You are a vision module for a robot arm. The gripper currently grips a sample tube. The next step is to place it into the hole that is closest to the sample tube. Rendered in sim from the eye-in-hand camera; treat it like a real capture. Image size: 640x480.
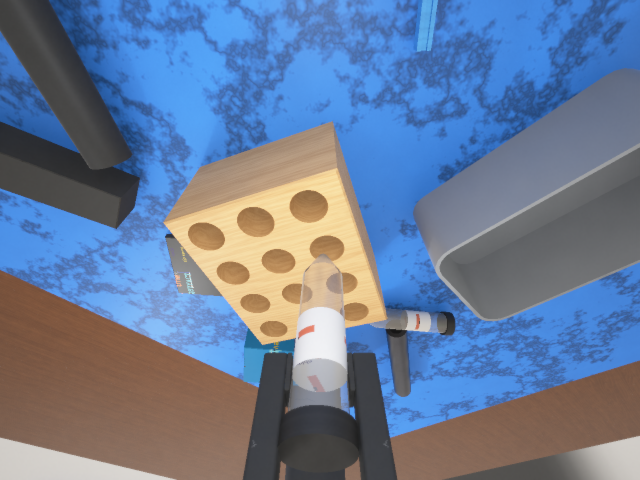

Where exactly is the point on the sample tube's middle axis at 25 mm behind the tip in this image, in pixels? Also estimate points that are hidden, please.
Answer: (322, 288)
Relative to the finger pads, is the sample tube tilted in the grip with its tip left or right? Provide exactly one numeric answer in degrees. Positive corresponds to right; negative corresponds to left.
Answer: 2
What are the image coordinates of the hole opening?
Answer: (327, 249)
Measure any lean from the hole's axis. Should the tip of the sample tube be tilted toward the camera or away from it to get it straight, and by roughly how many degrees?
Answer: Toward the camera, 6°
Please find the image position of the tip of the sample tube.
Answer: (323, 257)
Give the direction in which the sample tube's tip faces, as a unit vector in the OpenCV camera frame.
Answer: [0.03, -0.54, 0.84]
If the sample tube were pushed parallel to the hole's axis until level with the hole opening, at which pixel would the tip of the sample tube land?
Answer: (323, 243)
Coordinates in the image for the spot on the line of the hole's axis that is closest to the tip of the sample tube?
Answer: (327, 263)
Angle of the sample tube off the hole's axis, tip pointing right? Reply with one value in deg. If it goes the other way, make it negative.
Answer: 1
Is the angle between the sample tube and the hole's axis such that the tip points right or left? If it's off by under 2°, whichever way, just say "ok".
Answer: ok
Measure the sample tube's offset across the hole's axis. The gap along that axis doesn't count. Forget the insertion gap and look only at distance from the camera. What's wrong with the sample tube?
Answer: Too close to the camera.
